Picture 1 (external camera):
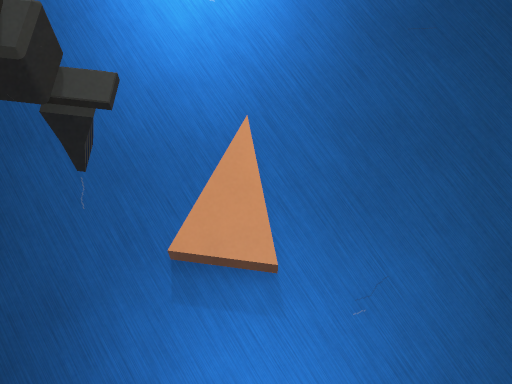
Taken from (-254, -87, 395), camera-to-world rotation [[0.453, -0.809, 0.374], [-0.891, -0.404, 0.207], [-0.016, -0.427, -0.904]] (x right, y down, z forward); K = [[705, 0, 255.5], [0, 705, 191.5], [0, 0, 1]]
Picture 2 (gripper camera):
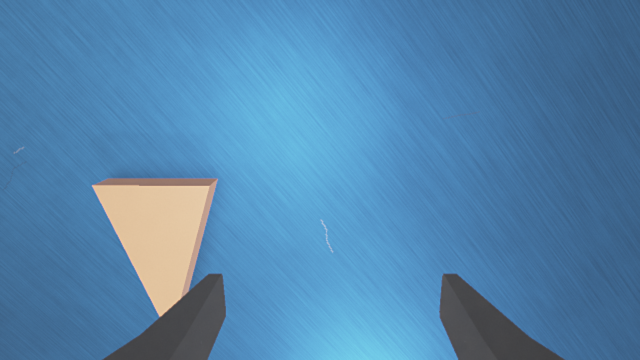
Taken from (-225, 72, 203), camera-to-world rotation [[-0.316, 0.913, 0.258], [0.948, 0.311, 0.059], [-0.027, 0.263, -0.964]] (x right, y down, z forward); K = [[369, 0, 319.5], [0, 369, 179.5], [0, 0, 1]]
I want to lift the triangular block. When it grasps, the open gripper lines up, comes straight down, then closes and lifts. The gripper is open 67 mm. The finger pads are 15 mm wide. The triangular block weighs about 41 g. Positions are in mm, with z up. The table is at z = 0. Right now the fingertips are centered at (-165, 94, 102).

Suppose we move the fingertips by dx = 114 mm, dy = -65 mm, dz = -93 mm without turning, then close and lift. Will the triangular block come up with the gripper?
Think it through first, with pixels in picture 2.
Open fingertips: (119, 331) and (225, 332)
Their height above the table: 9 mm
Way in: clear.
The fingers overlap it by 6 mm from their tips.
Width at the pads: 4 mm
Once gripped, the pads press on it about 20° from head-on.
Weight: about 41 g
Center of mass: (163, 235), 61 mm horizontally from the middle of where it's gripped
The pads can hold that.
Answer: Yes.
